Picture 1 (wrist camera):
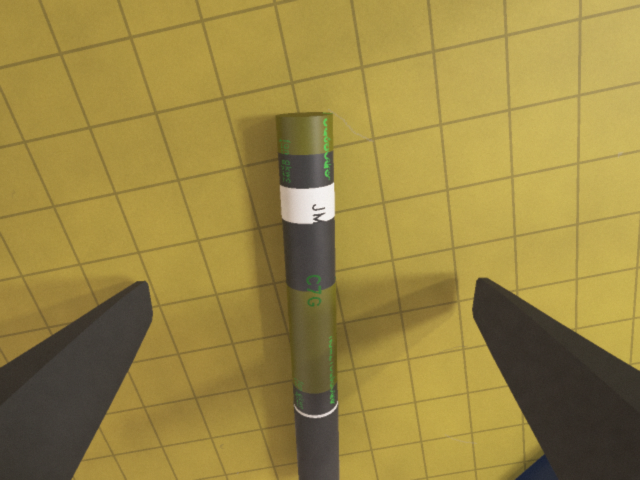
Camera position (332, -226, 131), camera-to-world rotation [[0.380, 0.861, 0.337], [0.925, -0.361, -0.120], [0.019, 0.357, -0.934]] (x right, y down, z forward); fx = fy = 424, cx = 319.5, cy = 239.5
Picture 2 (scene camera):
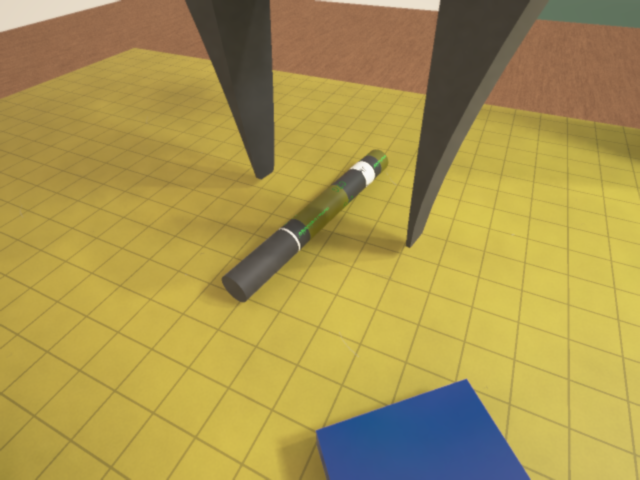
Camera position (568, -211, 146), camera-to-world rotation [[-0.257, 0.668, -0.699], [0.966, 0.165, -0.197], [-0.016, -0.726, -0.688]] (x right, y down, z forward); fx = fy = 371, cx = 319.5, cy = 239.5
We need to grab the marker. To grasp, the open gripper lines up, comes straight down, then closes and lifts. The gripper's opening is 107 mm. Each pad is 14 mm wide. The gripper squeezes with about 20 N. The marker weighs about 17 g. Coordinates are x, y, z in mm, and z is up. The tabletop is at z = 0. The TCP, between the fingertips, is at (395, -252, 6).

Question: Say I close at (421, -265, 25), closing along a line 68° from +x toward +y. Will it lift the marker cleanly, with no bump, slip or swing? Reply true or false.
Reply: false
